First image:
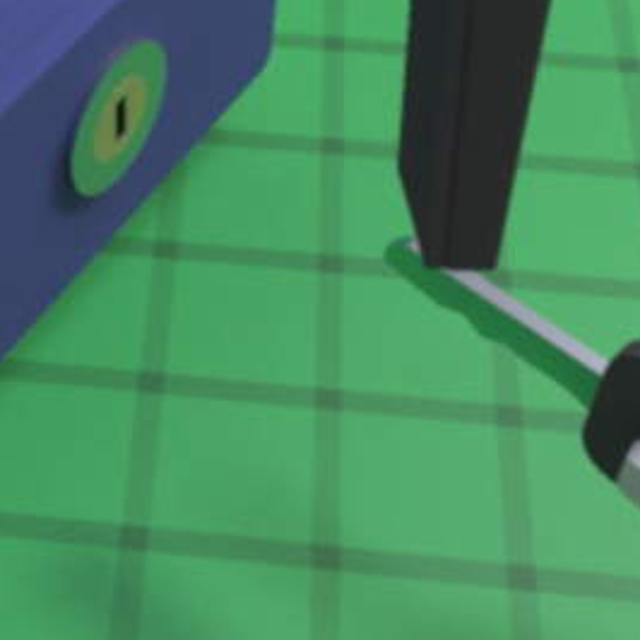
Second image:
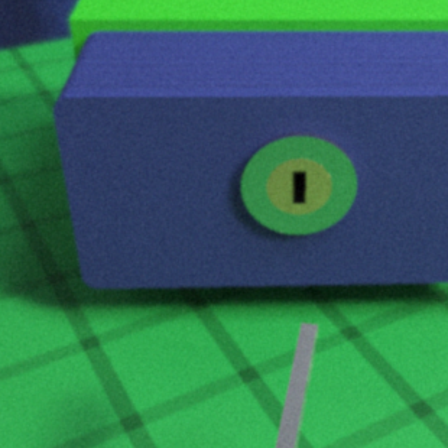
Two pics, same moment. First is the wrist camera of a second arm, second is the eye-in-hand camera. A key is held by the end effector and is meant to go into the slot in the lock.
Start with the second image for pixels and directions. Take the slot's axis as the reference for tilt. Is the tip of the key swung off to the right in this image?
Yes.
